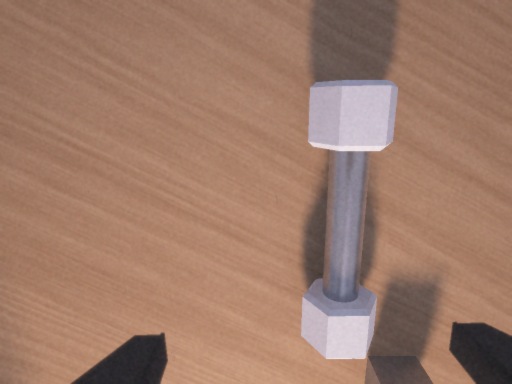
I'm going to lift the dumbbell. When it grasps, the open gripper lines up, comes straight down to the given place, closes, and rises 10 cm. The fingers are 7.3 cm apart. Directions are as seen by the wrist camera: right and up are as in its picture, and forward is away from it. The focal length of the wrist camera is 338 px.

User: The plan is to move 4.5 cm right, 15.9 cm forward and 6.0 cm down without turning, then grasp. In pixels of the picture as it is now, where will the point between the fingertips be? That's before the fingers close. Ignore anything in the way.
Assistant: [336, 327]

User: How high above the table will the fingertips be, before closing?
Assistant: 1.6 cm

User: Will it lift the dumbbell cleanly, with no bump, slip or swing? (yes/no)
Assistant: no

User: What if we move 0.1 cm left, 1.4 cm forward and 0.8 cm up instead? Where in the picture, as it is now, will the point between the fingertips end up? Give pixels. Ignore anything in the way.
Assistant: [298, 294]

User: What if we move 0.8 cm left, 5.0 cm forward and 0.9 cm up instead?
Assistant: [268, 263]

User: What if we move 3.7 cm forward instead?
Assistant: [293, 296]
